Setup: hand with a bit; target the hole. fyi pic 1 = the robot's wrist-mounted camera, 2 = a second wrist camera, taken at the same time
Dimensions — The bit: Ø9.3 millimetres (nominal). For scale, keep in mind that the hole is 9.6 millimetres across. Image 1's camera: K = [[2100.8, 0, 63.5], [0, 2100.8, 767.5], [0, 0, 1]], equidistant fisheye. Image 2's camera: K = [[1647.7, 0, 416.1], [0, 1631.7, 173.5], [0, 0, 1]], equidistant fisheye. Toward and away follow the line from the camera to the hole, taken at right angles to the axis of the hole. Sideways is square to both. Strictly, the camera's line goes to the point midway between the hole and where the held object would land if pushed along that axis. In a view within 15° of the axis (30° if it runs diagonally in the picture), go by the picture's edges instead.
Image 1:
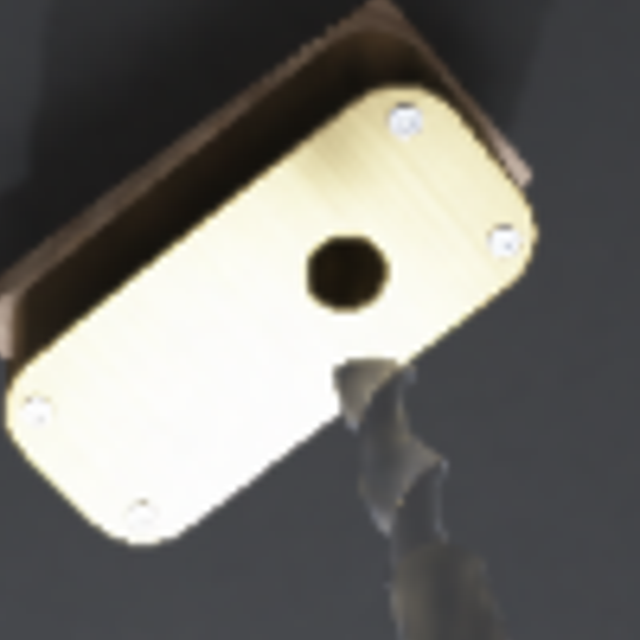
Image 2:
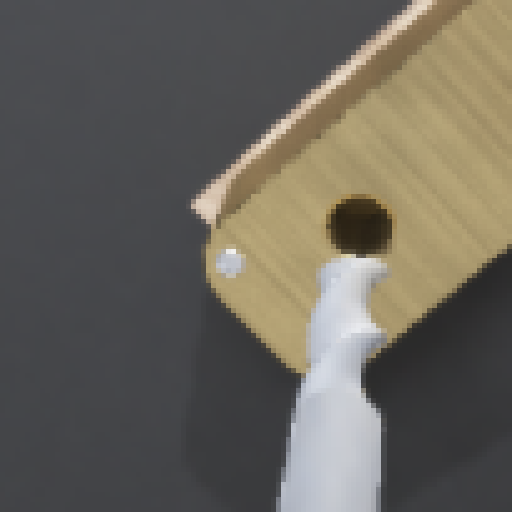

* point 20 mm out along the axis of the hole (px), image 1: (367, 336)
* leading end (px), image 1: (371, 372)
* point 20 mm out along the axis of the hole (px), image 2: (355, 274)
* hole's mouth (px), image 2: (359, 228)
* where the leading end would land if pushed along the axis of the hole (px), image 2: (360, 215)
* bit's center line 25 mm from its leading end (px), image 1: (403, 471)
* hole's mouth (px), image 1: (346, 274)
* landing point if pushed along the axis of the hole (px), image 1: (344, 289)
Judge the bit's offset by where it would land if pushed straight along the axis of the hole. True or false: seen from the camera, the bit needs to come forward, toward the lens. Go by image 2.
False
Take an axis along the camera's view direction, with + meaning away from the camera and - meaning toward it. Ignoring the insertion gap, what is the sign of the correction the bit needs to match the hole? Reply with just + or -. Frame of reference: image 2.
+
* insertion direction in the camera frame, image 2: [0.00, -0.27, 0.96]
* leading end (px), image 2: (354, 273)
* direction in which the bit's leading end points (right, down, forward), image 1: [0.00, -0.57, 0.82]
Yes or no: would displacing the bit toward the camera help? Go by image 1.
Yes
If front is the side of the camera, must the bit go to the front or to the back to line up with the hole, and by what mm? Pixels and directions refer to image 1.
To the front, 1.9 mm.
